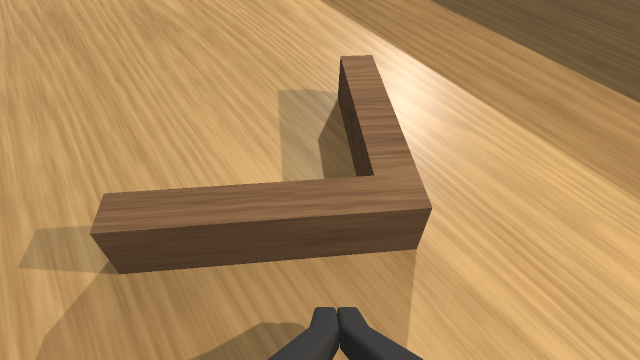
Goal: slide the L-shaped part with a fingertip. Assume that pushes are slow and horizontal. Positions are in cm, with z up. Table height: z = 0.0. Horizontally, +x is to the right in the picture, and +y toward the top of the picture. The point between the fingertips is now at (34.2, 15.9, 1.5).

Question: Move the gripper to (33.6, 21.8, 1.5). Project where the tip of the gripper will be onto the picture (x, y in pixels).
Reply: (322, 204)

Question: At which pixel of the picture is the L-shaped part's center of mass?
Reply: (319, 175)

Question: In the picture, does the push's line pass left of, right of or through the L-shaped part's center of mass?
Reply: Through it

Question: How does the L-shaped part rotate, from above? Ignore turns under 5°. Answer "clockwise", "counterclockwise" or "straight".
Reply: straight
